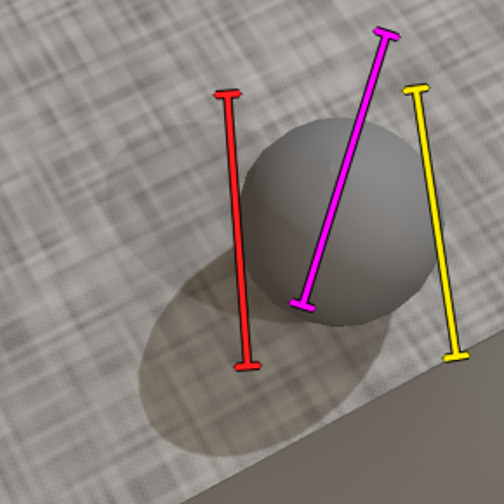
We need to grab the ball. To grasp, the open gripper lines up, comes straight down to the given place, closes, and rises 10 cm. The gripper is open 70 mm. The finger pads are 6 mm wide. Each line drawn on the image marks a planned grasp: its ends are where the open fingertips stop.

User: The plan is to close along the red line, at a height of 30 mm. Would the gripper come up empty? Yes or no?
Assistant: Yes
